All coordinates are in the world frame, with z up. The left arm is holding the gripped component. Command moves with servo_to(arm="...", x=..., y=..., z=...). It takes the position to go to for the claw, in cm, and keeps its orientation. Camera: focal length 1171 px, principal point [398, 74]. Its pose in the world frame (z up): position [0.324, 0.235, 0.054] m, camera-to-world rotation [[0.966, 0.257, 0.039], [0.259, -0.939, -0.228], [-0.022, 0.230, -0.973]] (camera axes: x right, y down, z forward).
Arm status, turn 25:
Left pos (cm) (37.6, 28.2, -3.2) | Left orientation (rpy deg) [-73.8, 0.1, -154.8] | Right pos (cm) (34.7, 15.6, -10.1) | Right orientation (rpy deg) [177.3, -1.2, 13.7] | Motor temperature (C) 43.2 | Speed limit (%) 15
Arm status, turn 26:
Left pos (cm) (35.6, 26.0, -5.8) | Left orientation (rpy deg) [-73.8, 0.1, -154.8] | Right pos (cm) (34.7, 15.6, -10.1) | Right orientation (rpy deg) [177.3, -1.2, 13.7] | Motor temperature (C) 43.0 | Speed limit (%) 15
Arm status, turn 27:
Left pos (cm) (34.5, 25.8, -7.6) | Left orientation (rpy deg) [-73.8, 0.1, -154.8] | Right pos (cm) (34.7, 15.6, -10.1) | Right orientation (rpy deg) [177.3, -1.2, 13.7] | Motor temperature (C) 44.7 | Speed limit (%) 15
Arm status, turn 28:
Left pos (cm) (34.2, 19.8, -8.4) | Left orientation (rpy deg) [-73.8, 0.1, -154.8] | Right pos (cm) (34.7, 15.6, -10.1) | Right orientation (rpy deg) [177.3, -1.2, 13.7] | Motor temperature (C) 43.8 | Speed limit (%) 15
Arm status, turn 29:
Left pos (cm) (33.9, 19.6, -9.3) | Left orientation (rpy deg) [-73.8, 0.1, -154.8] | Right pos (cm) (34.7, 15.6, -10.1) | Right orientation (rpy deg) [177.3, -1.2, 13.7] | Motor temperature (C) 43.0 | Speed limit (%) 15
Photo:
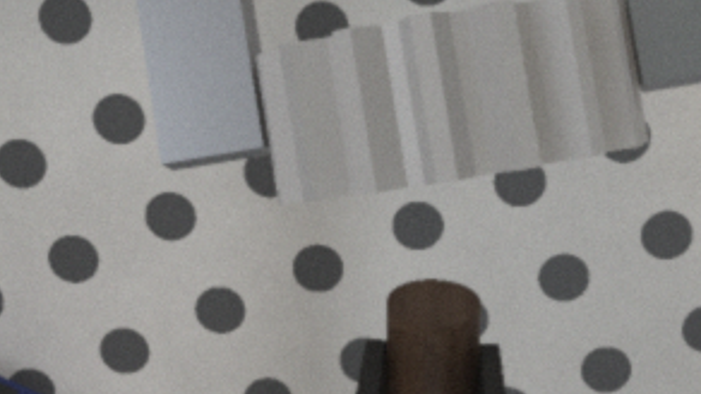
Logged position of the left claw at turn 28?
(34.2, 19.8, -8.4)
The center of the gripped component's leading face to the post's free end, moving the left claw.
servo_to(arm="left", x=34.1, y=17.5, z=-9.9)
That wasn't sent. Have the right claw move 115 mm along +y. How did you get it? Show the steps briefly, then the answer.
Now at (34.7, 15.6, -10.1)
Move by (0.0, 11.5, 0.0)
x: 34.7 + 0.0 = 34.7
y: 15.6 + 11.5 = 27.1
z: -10.1 + 0.0 = -10.1
Answer: servo_to(arm="right", x=34.7, y=27.1, z=-10.1)
